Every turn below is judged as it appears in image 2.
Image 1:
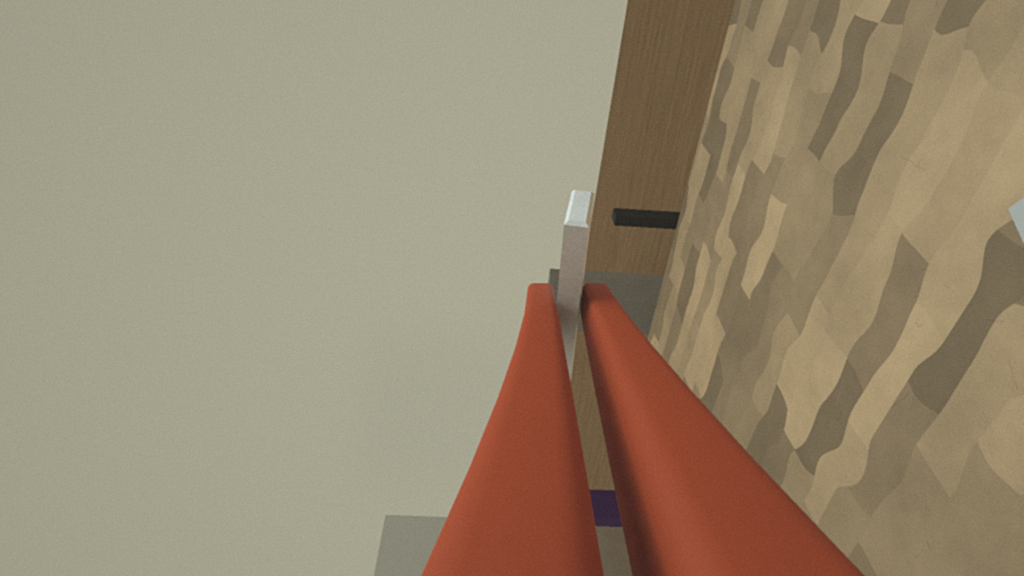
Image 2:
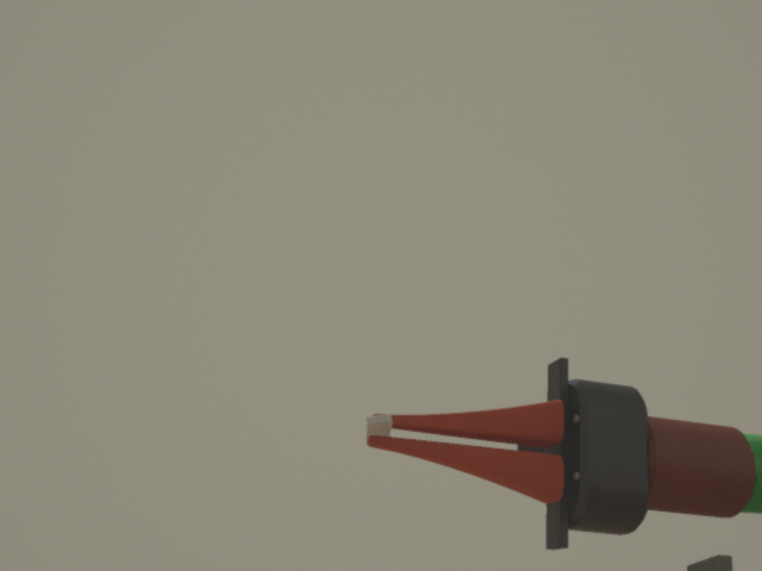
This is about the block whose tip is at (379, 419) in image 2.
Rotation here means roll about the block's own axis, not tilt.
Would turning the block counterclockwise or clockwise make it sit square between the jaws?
Clockwise
